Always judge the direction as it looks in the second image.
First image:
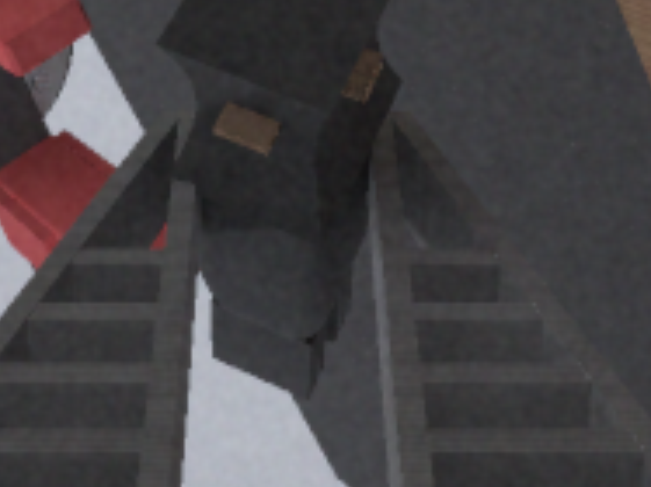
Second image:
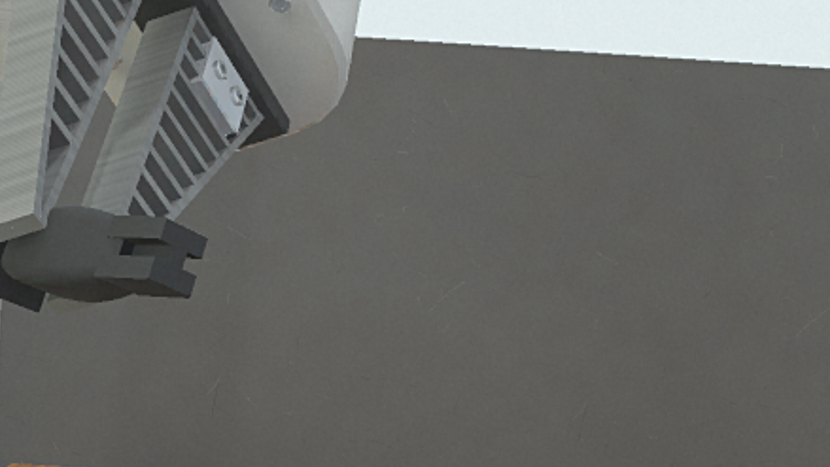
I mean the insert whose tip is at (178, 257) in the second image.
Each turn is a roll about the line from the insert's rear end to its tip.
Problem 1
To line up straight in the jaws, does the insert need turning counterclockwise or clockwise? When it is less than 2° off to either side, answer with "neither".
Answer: clockwise
